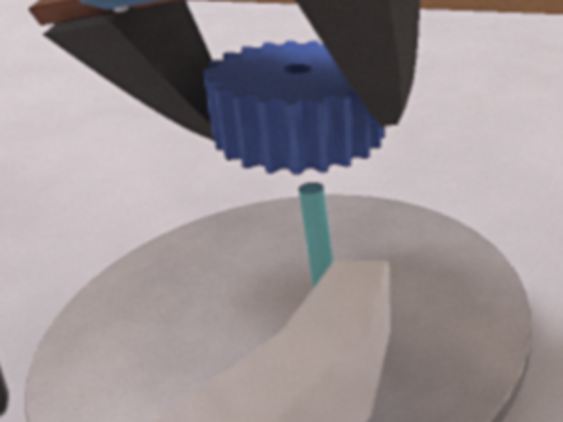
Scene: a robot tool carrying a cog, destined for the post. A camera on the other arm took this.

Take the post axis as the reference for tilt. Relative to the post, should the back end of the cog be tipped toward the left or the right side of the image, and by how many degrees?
Toward the left side, 3 degrees
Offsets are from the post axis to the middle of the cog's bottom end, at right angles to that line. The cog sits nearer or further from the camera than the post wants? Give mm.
Further, 5.1 mm.
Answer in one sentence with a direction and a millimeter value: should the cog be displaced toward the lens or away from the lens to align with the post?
It should be displaced 5.1 mm toward the lens.
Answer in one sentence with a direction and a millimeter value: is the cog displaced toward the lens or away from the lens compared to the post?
It is displaced 5.1 mm away from the lens.
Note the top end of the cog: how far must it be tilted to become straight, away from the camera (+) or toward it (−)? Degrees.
2°
